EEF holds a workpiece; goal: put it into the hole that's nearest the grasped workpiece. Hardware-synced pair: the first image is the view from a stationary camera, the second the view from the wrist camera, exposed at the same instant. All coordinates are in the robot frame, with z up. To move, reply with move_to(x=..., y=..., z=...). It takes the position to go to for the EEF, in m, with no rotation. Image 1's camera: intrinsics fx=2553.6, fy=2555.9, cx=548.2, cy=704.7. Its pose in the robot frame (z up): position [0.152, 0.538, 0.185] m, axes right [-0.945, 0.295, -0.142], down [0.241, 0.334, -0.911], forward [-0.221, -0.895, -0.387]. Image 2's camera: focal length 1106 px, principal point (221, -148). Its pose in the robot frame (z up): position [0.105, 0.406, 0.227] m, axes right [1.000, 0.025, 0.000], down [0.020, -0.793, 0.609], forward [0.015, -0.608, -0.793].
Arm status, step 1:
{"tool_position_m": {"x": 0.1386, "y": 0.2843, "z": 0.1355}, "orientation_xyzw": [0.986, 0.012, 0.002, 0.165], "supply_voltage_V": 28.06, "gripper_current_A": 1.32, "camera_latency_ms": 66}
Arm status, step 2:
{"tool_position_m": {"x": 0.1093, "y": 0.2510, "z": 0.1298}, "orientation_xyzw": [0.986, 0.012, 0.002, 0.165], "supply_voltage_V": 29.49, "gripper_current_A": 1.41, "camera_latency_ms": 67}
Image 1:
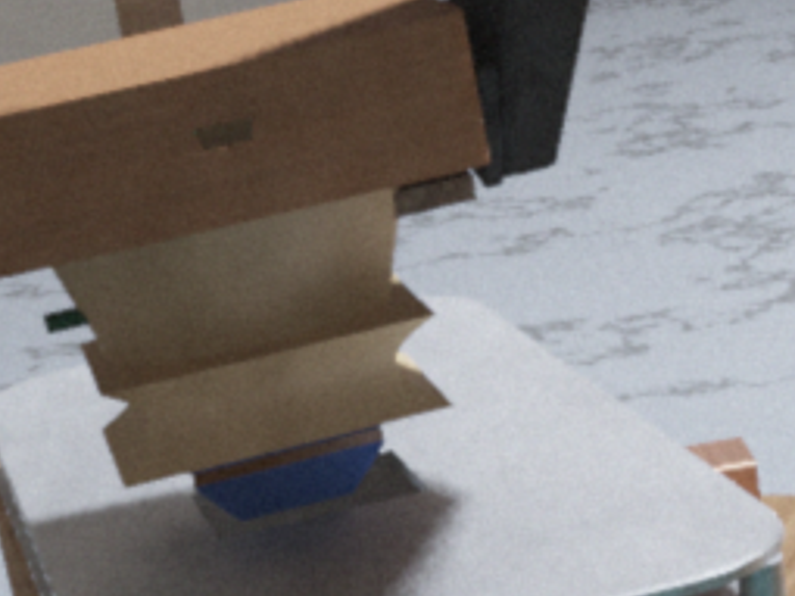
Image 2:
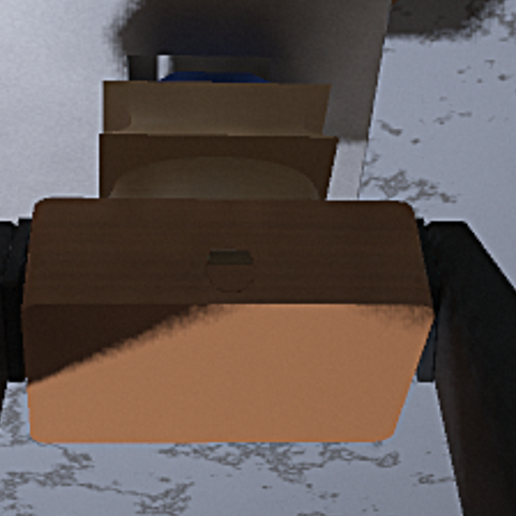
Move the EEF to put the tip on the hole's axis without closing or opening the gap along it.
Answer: move_to(x=0.1070, y=0.2499, z=0.1298)
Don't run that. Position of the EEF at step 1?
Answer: {"x": 0.1386, "y": 0.2843, "z": 0.1355}
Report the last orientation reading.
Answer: [0.986, 0.012, 0.002, 0.165]
